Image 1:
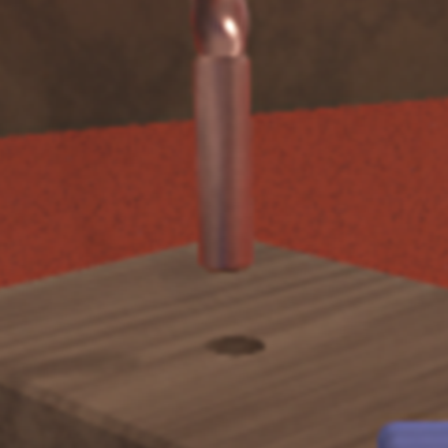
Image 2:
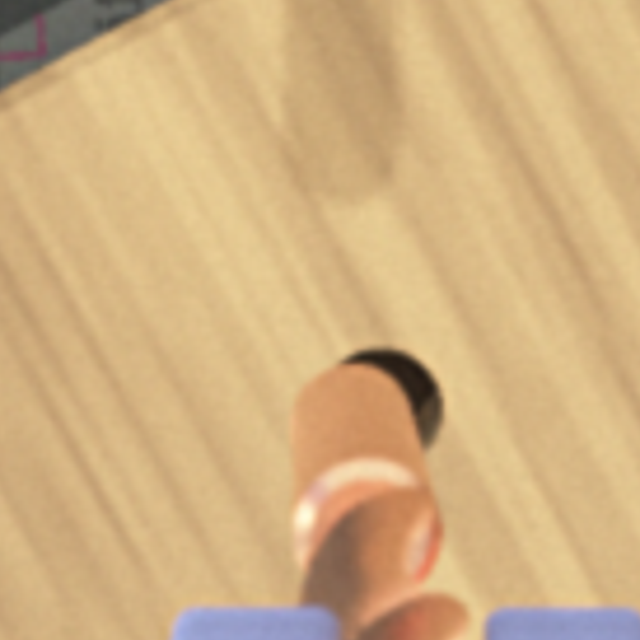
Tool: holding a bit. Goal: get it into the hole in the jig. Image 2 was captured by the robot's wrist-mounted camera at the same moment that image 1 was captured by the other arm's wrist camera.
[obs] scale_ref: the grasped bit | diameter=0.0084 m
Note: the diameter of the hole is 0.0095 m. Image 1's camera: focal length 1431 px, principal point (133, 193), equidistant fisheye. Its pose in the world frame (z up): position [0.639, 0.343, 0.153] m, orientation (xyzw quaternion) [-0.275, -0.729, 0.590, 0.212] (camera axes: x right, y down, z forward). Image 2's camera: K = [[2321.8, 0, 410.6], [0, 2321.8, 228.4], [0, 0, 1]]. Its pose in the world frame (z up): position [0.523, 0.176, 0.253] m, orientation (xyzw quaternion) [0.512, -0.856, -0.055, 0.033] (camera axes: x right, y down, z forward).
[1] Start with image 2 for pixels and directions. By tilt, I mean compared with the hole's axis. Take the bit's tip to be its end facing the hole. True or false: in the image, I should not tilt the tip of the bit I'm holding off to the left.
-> True

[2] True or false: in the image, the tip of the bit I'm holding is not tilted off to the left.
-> False

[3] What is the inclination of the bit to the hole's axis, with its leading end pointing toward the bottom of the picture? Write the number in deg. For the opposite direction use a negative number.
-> 1

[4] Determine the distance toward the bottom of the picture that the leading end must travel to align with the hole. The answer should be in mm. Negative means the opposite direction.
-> 1.9

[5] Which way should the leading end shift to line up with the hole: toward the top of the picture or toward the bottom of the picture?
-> Down

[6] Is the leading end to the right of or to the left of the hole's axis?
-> Left

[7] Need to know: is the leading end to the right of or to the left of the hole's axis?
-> Left
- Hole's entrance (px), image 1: (234, 345)
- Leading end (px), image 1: (226, 267)
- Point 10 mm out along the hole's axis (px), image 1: (234, 282)
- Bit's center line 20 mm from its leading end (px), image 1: (222, 134)
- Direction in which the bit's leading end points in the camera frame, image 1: [0.04, 0.99, 0.16]
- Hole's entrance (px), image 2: (380, 409)
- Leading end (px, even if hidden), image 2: (350, 421)
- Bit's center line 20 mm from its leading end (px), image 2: (361, 488)
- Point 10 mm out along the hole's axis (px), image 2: (378, 439)
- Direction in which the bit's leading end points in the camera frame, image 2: [-0.06, -0.12, 0.99]
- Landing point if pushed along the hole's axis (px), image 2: (355, 384)
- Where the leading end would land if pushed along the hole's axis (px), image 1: (226, 350)

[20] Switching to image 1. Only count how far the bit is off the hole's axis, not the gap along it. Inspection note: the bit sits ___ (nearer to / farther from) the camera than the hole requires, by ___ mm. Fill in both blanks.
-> Nearer to, 2.4 mm

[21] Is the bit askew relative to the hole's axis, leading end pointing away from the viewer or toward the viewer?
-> Toward
